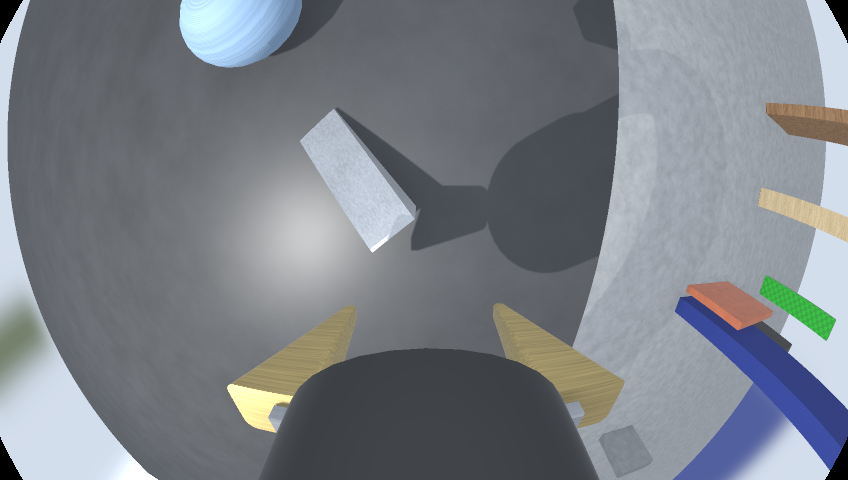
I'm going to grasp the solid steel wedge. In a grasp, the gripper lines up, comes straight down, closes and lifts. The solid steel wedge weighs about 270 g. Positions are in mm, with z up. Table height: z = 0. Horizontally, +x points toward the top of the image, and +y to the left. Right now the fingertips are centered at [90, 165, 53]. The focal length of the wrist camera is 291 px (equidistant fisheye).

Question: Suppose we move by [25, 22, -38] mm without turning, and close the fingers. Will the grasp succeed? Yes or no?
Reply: No

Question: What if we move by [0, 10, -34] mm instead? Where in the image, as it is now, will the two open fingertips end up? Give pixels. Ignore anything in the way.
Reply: [351, 279] and [463, 279]

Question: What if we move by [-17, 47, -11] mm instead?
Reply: [282, 322] and [393, 327]
